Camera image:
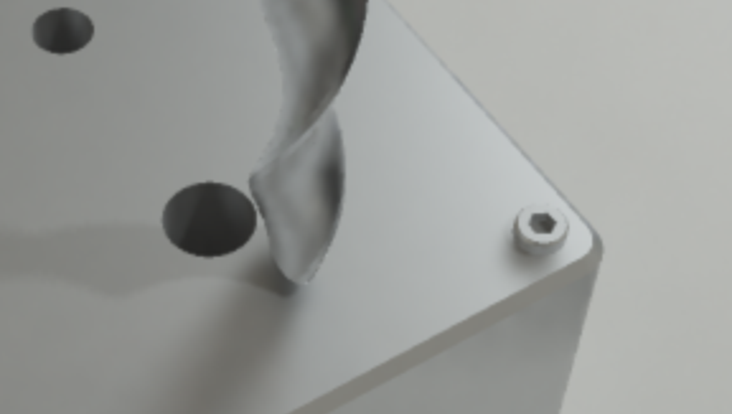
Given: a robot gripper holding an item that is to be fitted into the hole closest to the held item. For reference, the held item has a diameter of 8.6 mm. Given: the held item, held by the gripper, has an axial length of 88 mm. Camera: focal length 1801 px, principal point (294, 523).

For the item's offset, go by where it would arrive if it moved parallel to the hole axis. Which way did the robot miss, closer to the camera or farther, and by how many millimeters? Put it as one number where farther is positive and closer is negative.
-5 mm
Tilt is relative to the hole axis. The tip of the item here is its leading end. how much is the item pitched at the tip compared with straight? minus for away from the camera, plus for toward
+2°
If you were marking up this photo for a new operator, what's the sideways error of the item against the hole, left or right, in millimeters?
Right, 8 mm
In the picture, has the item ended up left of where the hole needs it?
No
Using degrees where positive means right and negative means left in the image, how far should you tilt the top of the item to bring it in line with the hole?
-2°
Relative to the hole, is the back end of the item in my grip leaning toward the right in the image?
Yes
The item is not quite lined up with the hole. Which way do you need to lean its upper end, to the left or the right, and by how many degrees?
To the left, 2°
